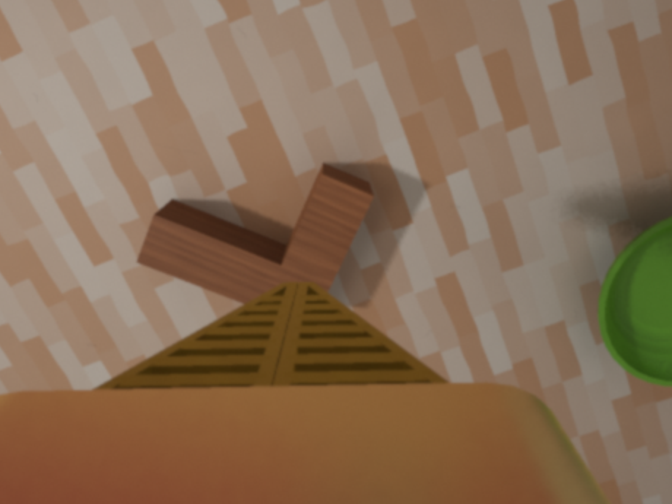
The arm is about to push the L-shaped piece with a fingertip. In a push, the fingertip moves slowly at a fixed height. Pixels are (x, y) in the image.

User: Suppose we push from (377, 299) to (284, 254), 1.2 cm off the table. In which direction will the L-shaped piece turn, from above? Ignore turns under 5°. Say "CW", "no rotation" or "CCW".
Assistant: no rotation

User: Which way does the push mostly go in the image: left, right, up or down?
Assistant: left
